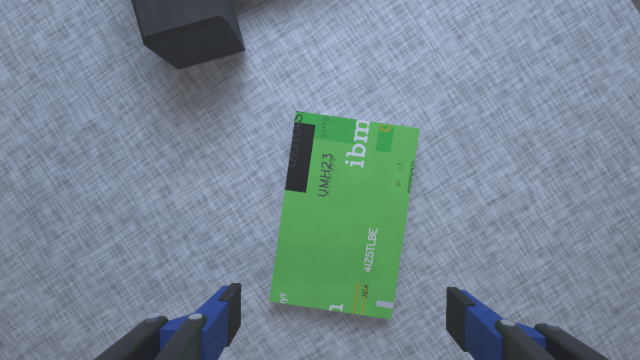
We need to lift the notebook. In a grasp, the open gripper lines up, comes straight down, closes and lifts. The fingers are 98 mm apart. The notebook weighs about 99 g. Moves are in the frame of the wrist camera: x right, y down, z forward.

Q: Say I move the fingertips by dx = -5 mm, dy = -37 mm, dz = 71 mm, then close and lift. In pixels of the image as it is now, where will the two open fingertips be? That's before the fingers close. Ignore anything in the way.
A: (258, 212) and (398, 214)

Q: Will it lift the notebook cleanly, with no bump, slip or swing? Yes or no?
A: No
